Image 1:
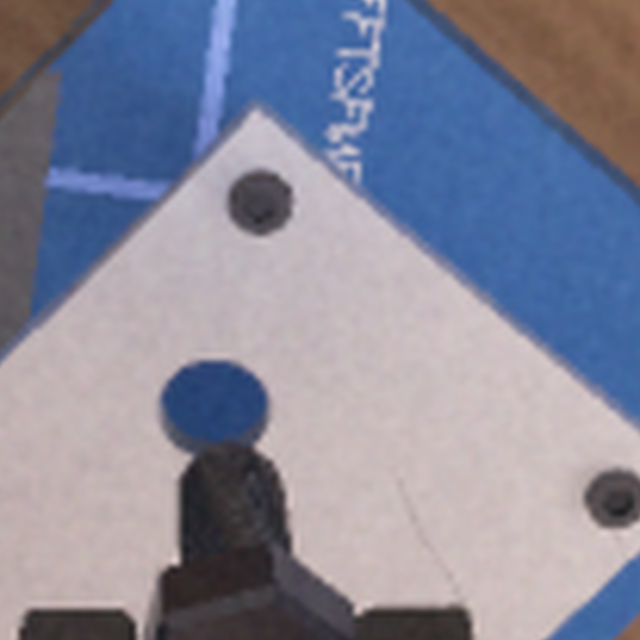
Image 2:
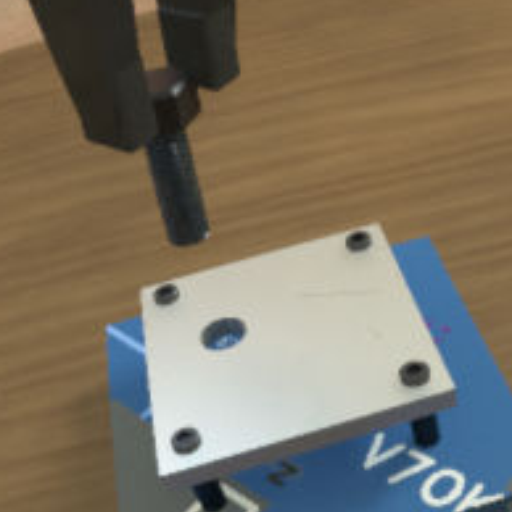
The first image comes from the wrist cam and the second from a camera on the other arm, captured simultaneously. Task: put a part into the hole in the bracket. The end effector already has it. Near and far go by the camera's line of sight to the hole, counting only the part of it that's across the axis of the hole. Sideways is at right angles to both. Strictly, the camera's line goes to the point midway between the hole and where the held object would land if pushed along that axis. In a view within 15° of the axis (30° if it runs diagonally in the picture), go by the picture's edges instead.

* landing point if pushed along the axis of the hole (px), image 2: (218, 325)
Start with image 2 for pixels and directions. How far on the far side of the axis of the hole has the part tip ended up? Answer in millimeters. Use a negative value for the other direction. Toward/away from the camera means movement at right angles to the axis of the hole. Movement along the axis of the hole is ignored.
2.8
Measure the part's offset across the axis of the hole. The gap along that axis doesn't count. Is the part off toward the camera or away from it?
away
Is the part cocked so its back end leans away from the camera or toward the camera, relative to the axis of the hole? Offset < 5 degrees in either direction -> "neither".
neither
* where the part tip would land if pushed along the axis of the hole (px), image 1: (232, 384)
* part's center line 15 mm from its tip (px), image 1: (238, 579)
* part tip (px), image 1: (230, 489)
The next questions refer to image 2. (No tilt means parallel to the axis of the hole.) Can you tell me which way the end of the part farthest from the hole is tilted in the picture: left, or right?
Right
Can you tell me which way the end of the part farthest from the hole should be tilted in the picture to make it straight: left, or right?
Left
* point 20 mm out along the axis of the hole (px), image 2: (195, 249)
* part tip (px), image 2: (189, 235)
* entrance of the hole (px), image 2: (223, 333)
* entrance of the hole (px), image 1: (214, 410)
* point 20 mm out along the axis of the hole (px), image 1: (210, 509)
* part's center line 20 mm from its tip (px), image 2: (164, 136)
